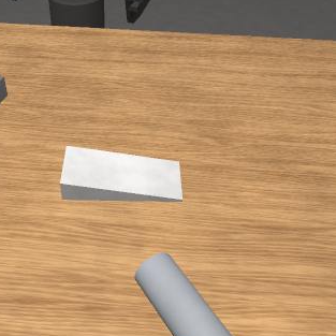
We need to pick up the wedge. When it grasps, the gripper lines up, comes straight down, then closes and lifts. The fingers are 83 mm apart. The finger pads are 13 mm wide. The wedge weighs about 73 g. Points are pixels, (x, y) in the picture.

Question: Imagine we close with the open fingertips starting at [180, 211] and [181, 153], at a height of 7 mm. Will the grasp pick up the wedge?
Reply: No.
